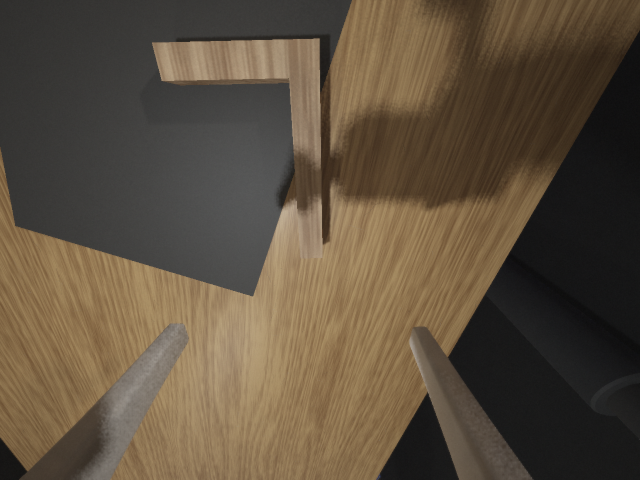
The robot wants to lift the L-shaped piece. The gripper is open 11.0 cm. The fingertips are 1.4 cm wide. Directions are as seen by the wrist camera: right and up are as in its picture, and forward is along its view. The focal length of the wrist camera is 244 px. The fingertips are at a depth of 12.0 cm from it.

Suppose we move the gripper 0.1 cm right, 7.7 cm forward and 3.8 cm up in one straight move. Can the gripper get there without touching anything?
Yes.

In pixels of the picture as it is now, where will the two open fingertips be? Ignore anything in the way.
[239, 248] and [376, 250]
